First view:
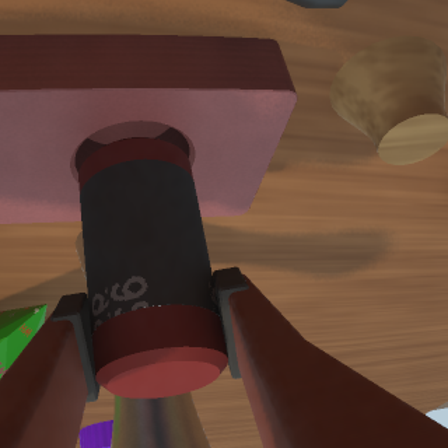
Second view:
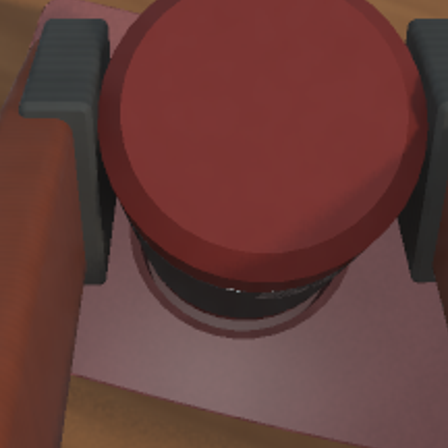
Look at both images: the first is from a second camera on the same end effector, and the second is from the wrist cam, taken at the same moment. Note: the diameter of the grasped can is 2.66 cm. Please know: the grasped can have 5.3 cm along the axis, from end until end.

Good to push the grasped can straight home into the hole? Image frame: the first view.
Yes. It's lined up and straight, so push it straight in.
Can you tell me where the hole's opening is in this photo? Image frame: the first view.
[133, 162]
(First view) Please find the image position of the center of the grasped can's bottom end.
[133, 167]
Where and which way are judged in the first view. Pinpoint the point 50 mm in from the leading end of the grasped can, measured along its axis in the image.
[161, 368]
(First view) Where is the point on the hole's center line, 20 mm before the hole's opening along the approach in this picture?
[143, 234]
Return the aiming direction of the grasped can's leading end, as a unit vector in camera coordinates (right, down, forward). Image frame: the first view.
[-0.13, -0.83, 0.54]
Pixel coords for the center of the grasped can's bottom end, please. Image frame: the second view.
[243, 220]
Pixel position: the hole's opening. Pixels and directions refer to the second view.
[243, 225]
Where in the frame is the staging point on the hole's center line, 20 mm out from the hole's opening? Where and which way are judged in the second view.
[248, 197]
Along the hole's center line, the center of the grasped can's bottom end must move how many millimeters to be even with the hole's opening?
1.2 mm
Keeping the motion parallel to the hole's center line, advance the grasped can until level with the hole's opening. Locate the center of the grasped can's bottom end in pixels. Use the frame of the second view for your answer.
[243, 221]
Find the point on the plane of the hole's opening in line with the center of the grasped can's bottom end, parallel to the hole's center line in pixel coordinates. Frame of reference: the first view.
[133, 163]
